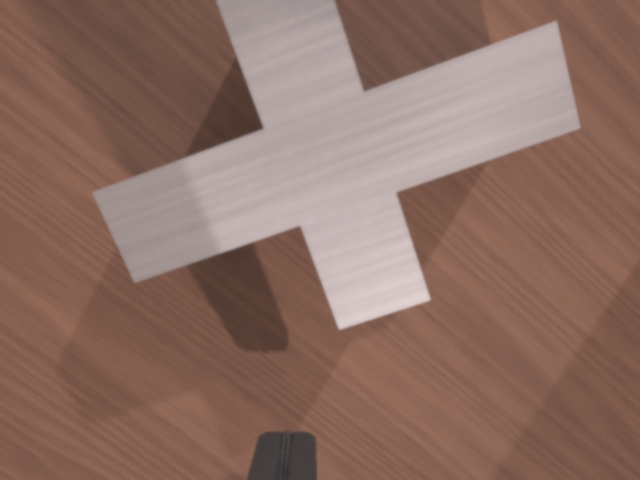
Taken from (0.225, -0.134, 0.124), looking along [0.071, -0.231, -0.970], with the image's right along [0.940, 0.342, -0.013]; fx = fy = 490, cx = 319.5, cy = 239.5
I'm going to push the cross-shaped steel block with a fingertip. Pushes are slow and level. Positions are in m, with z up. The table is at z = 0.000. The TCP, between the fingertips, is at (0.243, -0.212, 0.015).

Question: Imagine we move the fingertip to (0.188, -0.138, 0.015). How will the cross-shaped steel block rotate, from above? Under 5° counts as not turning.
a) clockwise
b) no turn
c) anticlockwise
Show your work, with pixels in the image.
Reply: The push goes from (287, 438) to (156, 72).
In the image, it goes mostly up.
The center of mass is at (330, 154).
The push's line passes left of the center of mass.
Pushing up, left of the center of mass, turns it clockwise.
Answer: a
